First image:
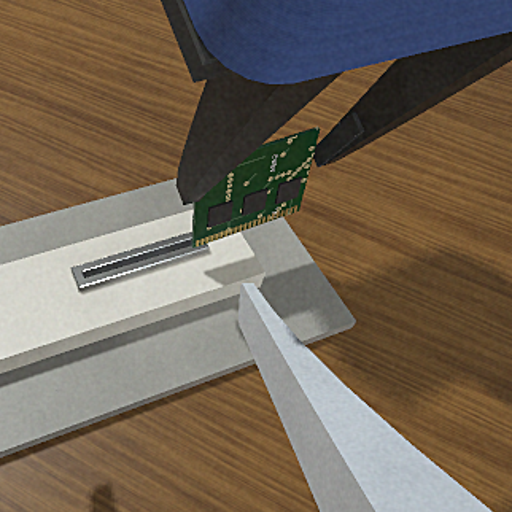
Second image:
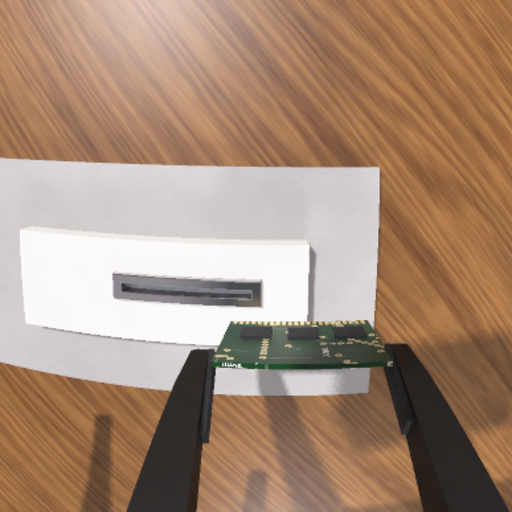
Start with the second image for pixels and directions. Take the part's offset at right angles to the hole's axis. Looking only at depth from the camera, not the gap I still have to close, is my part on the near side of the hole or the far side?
It's on the far side.
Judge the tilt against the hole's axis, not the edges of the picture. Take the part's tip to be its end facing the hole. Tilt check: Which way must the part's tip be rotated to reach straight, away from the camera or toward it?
The tip must be rotated 4° toward the camera.
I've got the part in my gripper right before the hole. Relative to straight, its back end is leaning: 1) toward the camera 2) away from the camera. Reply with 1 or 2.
1
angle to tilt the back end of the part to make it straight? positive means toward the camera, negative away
-4°
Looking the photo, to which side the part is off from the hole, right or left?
Right
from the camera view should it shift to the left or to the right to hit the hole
to the left
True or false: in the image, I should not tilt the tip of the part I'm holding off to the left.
False
